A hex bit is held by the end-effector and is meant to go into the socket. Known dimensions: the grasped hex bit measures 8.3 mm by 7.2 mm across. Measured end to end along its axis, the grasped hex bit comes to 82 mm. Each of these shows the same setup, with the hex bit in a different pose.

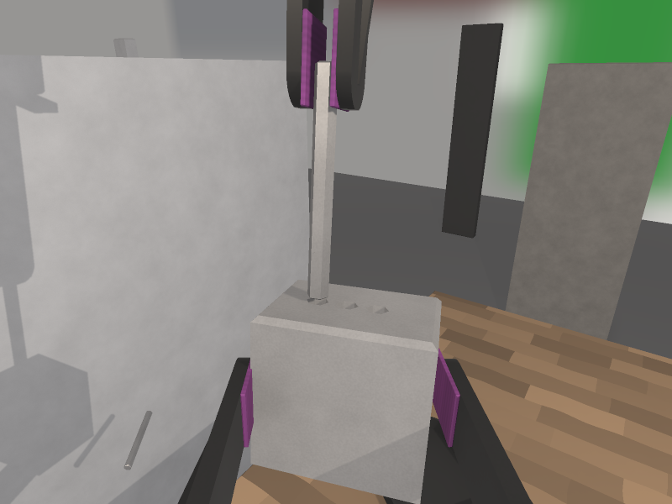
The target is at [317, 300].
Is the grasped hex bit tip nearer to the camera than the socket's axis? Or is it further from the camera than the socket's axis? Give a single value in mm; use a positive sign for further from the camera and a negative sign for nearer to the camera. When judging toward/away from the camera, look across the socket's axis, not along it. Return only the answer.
0.0
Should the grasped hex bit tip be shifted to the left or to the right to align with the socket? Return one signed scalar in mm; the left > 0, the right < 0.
0.0
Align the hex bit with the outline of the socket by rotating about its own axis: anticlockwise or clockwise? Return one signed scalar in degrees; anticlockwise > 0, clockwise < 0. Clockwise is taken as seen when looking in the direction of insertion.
0
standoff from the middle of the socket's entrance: 1.8 mm

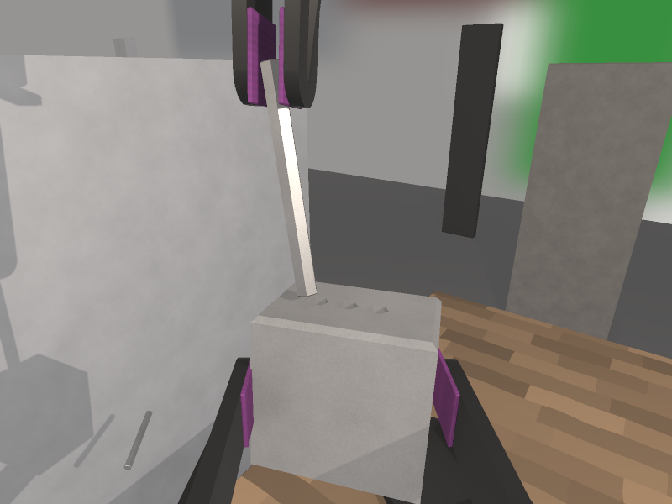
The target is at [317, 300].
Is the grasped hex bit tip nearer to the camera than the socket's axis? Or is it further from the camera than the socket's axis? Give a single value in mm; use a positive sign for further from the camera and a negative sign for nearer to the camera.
-1.6
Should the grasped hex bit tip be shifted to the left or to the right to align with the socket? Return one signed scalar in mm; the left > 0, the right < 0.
-3.9
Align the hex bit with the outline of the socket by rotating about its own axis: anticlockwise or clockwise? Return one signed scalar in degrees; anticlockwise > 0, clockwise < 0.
13
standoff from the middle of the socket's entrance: 3.3 mm

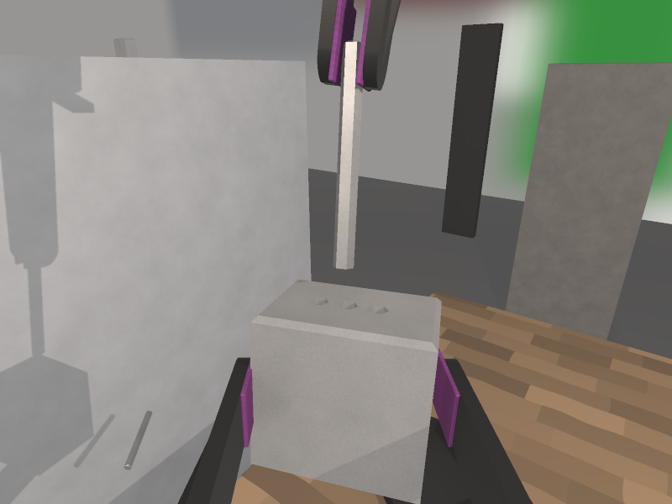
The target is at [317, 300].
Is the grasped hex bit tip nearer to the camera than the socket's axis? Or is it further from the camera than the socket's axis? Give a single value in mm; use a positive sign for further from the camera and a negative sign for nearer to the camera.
7.0
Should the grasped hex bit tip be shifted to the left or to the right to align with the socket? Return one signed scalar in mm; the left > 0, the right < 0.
9.3
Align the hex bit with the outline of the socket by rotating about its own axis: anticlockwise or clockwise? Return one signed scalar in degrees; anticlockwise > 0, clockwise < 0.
0
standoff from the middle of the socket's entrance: 11.3 mm

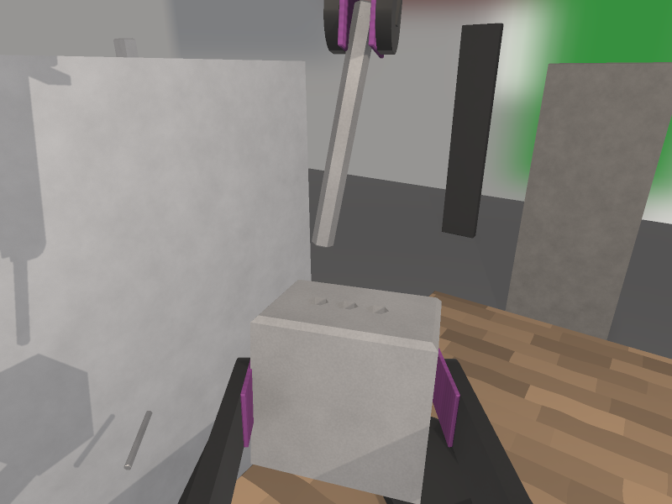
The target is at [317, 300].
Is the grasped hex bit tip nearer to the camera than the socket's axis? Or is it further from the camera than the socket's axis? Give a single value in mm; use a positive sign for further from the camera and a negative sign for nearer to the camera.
3.8
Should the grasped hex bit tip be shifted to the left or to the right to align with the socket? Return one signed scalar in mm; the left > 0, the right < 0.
0.9
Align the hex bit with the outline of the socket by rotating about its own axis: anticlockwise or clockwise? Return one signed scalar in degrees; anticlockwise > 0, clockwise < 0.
-11
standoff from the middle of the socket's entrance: 21.2 mm

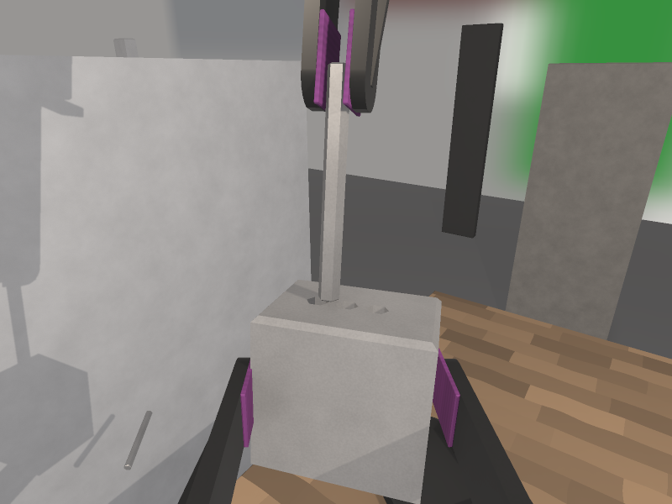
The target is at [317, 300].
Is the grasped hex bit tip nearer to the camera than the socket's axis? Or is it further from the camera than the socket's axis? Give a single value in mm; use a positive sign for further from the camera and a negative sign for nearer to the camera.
-0.8
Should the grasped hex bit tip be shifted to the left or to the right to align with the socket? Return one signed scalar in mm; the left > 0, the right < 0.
4.1
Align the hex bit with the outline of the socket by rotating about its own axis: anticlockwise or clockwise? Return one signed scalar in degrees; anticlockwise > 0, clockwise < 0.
0
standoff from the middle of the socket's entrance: 1.5 mm

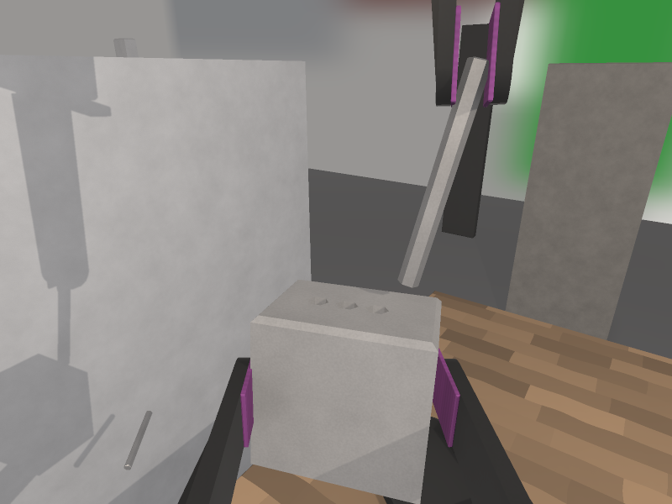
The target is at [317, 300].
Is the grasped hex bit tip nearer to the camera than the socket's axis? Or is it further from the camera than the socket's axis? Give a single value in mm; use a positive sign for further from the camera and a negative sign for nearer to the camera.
7.3
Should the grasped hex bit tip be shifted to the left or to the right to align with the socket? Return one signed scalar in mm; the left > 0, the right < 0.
33.9
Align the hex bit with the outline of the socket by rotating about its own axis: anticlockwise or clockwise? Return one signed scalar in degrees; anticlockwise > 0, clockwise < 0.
0
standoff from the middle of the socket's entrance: 6.8 mm

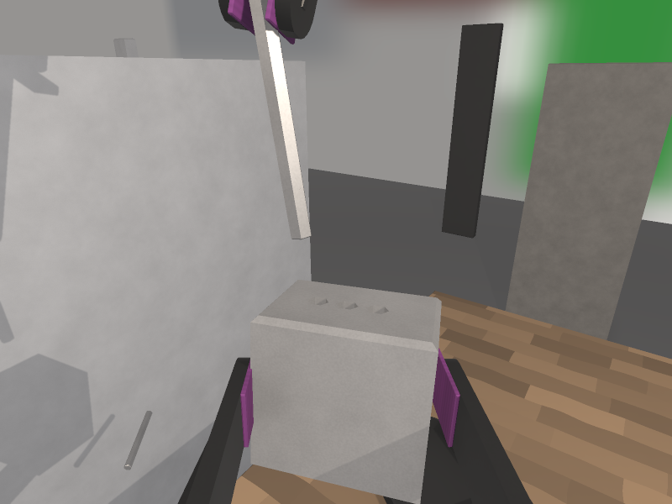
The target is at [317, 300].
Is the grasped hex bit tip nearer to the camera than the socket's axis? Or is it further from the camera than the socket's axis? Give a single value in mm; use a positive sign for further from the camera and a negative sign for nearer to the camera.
-1.0
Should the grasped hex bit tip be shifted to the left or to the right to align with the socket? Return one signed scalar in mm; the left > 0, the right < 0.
-6.8
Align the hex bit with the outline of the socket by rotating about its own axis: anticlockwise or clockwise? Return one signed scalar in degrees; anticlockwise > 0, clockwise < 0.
12
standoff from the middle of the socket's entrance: 25.1 mm

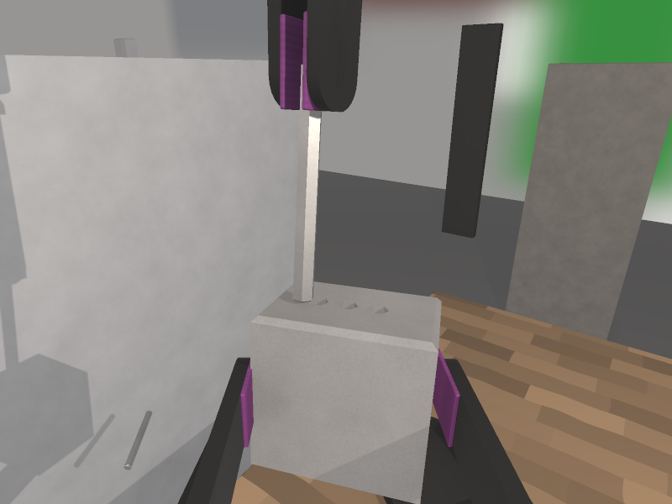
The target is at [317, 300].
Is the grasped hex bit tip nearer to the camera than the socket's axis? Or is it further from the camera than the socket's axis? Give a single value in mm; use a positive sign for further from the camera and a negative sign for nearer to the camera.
-2.1
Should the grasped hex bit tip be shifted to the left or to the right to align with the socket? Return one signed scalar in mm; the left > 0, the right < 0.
-5.5
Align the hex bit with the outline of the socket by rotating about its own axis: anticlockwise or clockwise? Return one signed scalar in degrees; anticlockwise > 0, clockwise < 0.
18
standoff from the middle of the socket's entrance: 1.3 mm
